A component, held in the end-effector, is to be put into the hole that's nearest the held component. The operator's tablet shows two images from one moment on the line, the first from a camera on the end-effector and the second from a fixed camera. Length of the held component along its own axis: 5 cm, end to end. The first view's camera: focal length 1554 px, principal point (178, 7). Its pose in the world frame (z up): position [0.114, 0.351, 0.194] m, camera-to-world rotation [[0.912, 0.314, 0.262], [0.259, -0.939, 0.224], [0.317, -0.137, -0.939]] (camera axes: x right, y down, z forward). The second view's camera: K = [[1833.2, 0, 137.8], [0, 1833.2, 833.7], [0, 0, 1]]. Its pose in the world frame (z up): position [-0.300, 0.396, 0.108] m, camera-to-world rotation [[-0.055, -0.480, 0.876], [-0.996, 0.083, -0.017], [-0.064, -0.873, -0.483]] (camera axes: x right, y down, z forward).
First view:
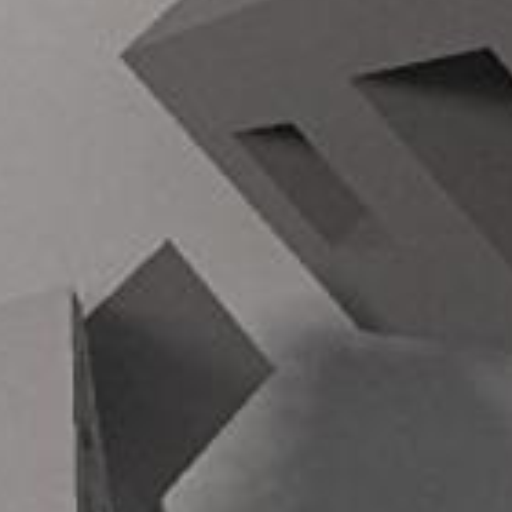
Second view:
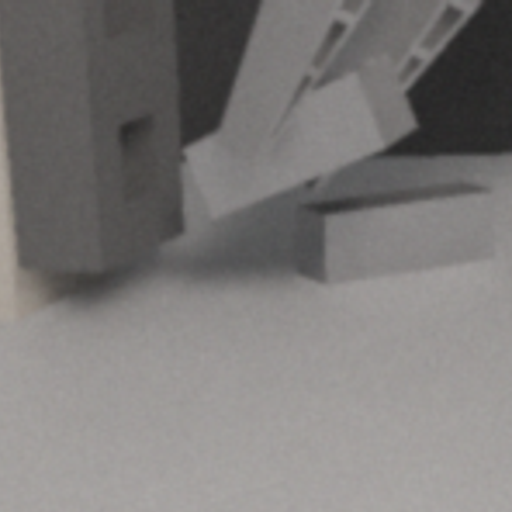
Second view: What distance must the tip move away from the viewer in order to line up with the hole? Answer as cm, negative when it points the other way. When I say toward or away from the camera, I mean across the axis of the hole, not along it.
-0.14
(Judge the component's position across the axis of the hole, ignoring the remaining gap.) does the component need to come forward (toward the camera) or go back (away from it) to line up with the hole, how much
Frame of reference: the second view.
forward, 1.4 mm
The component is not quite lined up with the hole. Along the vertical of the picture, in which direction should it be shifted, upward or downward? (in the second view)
Upward
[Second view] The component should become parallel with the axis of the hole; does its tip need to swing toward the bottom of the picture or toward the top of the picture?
up
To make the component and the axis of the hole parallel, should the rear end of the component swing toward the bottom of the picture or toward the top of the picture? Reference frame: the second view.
down
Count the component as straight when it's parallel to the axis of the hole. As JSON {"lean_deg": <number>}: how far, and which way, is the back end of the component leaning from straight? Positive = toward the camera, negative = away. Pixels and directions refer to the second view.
{"lean_deg": 10.1}
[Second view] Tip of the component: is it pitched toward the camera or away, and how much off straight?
Away, 10.1°
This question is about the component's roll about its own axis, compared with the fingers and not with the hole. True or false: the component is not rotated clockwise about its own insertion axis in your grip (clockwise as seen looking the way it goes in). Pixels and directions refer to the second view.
True
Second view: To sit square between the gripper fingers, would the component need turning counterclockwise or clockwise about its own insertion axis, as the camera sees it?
Clockwise
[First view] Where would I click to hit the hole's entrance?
(313, 189)
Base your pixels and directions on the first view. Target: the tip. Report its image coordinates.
(180, 326)
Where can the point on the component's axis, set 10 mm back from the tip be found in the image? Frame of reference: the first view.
(123, 384)
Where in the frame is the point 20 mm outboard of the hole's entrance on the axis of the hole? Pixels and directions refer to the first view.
(189, 318)
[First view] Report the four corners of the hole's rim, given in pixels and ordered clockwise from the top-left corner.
(230, 132), (292, 122), (404, 251), (333, 249)
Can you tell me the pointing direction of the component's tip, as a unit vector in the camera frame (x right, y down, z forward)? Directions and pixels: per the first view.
[0.59, -0.48, 0.65]
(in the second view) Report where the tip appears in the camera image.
(215, 174)
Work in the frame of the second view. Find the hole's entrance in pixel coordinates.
(138, 158)
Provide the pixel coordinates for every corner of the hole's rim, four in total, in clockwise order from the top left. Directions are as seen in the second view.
(118, 125), (153, 113), (157, 190), (124, 204)
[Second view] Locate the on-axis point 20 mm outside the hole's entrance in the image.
(211, 159)
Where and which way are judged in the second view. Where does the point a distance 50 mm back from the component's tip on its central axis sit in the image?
(386, 99)
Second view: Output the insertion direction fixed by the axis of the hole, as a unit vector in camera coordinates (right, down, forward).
[-0.89, -0.17, 0.43]
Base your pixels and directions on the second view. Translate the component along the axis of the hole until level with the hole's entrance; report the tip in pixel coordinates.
(141, 172)
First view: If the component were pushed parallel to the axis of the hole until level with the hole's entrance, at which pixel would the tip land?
(306, 195)
